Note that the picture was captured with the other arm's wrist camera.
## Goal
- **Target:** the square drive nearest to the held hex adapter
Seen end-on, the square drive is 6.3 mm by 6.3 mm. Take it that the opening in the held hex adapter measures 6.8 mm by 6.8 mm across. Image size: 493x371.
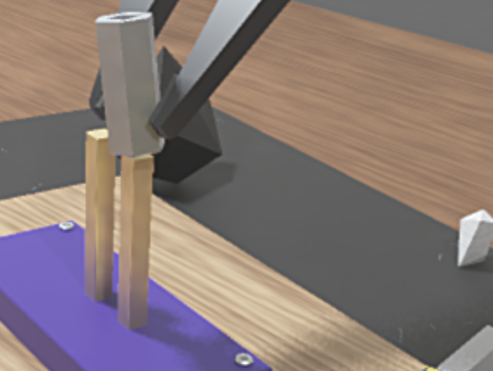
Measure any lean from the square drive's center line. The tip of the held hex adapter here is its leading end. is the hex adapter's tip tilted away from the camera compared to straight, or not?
no
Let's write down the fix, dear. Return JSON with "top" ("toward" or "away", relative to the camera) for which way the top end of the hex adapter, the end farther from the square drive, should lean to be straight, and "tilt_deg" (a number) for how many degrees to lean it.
{"top": "toward", "tilt_deg": 5}
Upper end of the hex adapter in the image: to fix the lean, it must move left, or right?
right
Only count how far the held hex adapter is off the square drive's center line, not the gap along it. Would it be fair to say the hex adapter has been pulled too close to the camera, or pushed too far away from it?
pulled
